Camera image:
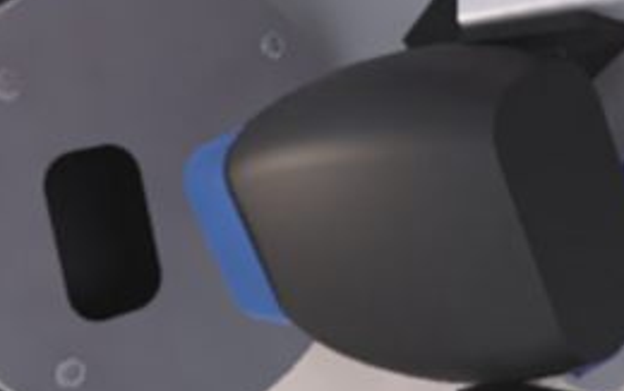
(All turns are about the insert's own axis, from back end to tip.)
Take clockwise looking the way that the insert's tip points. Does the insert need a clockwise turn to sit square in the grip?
yes
